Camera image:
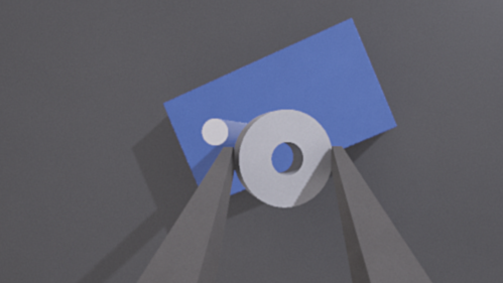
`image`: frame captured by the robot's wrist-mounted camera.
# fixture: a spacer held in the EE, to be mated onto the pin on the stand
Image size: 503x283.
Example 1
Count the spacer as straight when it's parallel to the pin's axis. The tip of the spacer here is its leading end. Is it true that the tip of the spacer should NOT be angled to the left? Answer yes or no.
yes
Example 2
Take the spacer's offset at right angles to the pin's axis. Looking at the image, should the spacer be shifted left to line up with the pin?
Yes
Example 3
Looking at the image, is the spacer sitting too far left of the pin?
No
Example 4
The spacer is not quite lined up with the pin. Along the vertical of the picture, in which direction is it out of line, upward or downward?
Downward
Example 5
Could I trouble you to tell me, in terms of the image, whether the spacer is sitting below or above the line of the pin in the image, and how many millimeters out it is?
Below, 9 mm
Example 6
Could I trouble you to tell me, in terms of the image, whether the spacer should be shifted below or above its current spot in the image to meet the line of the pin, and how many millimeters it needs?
Above, 9 mm
